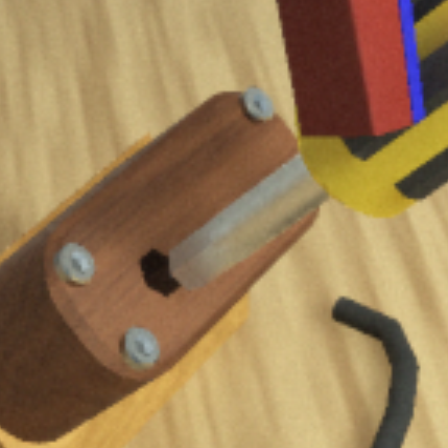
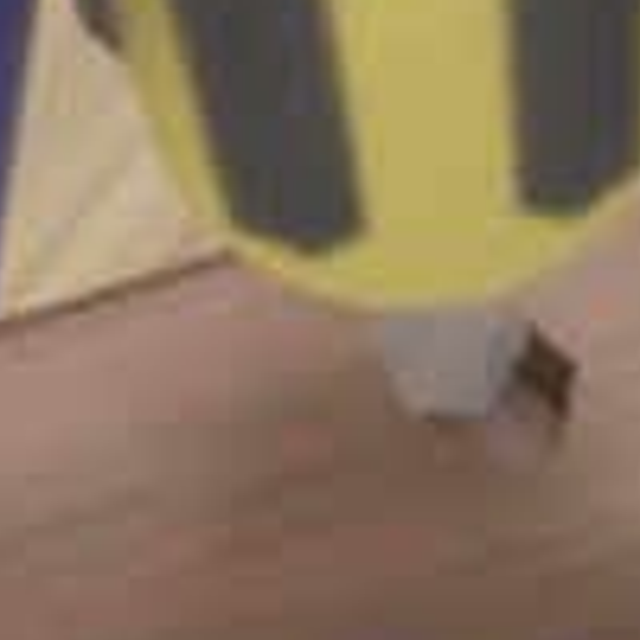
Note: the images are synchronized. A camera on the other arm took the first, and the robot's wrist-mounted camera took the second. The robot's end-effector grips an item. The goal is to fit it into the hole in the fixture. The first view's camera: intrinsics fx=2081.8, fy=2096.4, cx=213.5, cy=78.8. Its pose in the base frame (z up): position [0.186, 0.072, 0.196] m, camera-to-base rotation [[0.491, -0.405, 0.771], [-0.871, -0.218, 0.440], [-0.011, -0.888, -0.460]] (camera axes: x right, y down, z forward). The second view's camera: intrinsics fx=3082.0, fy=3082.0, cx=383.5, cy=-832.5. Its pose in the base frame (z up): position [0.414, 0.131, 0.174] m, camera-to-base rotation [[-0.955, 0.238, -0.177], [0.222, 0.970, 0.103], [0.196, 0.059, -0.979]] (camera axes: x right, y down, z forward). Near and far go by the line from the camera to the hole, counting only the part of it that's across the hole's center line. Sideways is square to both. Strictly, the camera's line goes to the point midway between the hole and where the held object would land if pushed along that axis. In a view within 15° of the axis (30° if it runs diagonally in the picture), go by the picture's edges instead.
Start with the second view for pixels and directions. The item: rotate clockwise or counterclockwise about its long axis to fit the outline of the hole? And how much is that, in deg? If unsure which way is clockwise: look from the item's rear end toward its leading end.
counterclockwise, 17°

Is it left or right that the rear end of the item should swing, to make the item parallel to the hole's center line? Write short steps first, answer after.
Leading end at (449, 345)
30 mm back along its center line: (419, 91)
If it were straight, that would be at (443, 63)
The difference has a component of 24.0 px left
At about 25.65 px/mm, that's 24.0 / 25.65 = 0.9 mm
Its rear end leans asin(0.9 / 30) = 2° that way, so its leading end points right
=> right

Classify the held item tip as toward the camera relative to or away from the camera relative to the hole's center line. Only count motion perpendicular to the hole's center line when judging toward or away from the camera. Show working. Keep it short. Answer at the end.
The second view: leading end at (449, 345), hole at (500, 389)
The first view: leading end at (185, 270), hole at (159, 272)
Let g be the gap along the axis, d the offset away from the second view's camera, and s the offset to the right in the second view
s ≈ -2.4 mm
In the second view it looks 1.9 mm out along the axis: 0.33 g + 0.94 d + 0.02 s = 1.9
In the first view it looks 3.1 mm out along the axis: 0.72 g - 0.14 d - 0.68 s = 3.1
Solving: g = 2.3 mm, d = 1.3 mm
=> away

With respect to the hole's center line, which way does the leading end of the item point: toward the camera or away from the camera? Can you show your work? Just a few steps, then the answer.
If it were straight, the item would be seen about 20° from end-on
It's seen about 18° from end-on
Its rear end leans 20 - 18 = 2° toward the camera, so its leading end points away from the camera
=> away

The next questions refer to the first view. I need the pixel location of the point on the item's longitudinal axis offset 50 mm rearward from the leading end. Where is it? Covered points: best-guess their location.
(428, 93)

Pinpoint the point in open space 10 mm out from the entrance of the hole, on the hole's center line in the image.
(203, 243)

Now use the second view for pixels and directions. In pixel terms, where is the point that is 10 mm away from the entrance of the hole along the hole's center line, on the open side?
(501, 309)

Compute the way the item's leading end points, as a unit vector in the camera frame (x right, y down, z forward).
[0.06, 0.63, 0.78]

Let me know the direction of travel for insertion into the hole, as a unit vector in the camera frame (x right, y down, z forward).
[0.02, 0.66, 0.75]

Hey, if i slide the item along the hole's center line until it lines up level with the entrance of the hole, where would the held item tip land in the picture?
(449, 363)

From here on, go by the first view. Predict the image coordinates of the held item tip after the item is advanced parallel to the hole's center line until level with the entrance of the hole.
(174, 276)
